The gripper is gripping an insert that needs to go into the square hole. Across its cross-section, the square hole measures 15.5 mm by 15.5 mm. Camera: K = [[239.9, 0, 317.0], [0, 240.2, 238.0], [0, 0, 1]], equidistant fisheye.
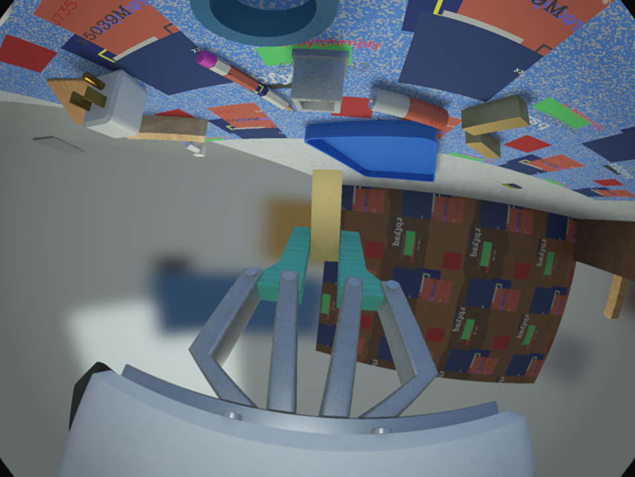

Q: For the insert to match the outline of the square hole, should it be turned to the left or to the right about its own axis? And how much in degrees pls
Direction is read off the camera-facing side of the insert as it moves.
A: 0°

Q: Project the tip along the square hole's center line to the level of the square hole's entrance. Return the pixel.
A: [332, 107]

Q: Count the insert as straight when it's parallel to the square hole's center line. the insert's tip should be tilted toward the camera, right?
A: yes

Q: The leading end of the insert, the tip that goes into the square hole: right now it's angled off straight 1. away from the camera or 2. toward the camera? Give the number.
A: 1

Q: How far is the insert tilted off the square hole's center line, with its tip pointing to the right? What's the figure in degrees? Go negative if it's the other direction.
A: -3

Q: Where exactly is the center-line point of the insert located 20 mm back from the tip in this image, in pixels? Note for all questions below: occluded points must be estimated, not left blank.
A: [326, 211]

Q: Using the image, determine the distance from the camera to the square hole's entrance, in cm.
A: 12.3 cm

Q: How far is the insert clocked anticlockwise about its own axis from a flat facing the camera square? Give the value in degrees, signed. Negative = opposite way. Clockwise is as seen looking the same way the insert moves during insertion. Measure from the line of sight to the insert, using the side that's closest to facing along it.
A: 1

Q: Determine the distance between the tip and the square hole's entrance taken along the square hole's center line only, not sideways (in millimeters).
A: 32.2

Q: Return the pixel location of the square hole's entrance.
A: [317, 106]

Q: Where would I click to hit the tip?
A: [327, 170]

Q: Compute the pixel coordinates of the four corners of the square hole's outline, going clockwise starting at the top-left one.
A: [299, 101], [333, 103], [333, 111], [303, 109]

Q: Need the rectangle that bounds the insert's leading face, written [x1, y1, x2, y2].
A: [312, 169, 342, 172]
